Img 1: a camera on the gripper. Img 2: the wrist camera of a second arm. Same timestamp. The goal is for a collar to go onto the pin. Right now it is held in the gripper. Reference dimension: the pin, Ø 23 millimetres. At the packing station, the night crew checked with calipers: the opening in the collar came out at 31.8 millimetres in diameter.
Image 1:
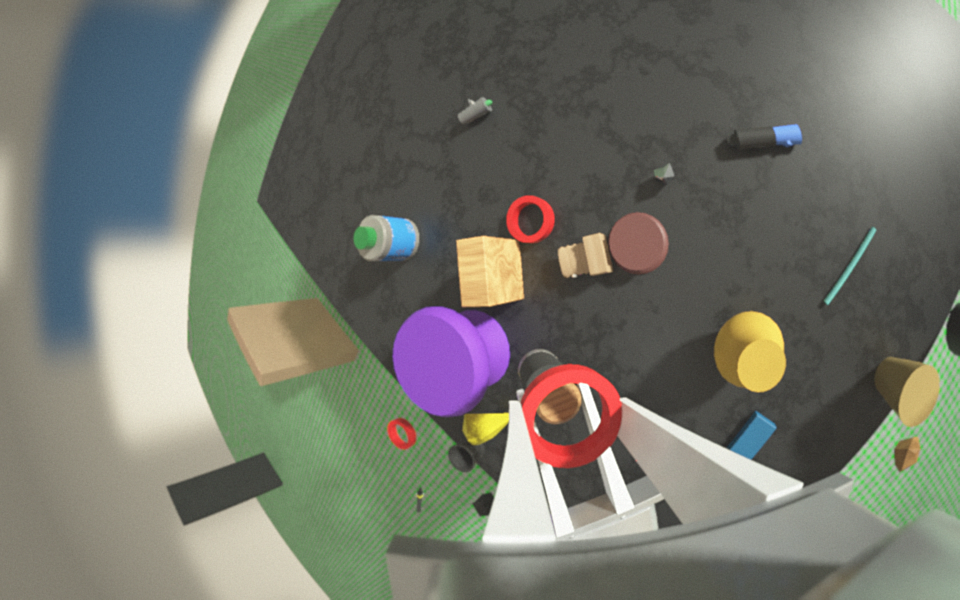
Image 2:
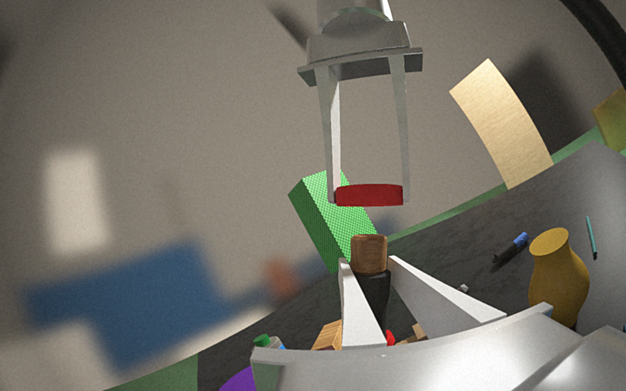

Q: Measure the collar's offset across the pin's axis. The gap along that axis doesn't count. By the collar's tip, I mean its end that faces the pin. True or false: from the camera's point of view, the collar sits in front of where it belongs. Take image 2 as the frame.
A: False
